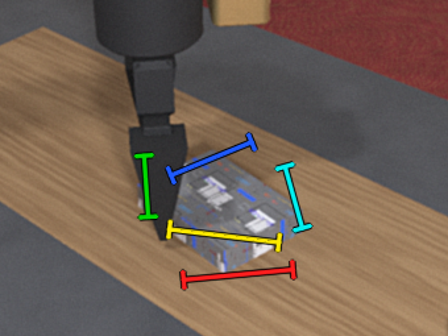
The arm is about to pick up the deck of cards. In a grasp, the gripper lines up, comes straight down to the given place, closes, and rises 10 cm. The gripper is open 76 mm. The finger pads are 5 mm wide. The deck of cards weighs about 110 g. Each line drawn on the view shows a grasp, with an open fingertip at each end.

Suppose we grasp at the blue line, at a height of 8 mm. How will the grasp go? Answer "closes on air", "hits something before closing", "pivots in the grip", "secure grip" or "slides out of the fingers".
closes on air
